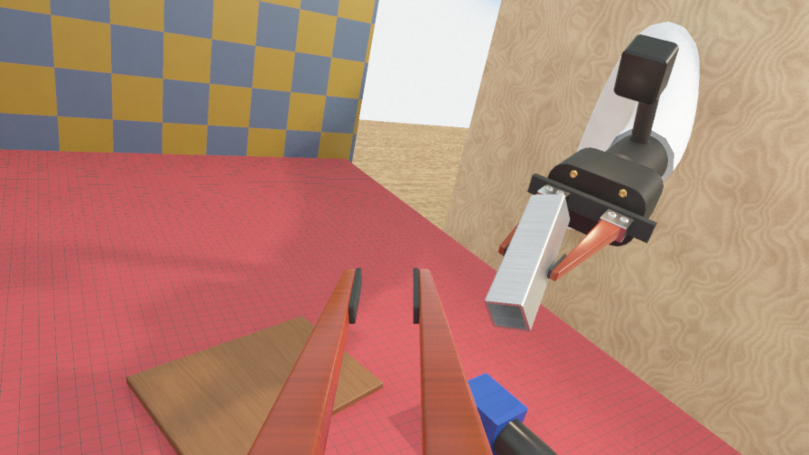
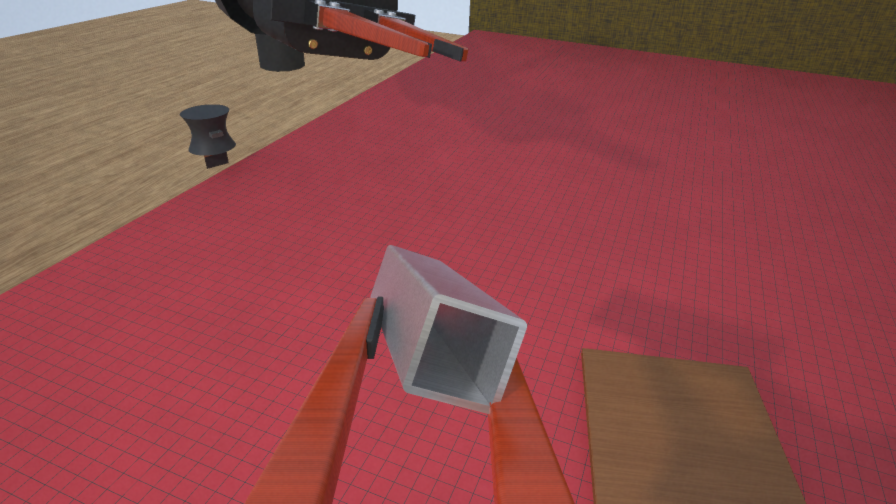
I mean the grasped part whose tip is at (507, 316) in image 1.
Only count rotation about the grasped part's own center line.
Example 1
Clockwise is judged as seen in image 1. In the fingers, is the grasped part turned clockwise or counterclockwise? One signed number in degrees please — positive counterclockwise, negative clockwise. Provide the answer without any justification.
20
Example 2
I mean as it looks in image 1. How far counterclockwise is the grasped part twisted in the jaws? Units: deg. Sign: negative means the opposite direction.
20
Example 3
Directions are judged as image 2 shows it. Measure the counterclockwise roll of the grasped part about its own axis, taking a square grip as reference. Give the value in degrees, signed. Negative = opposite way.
-20
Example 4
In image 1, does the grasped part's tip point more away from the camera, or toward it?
Toward
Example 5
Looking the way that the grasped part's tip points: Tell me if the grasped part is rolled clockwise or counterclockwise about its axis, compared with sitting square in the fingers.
Clockwise
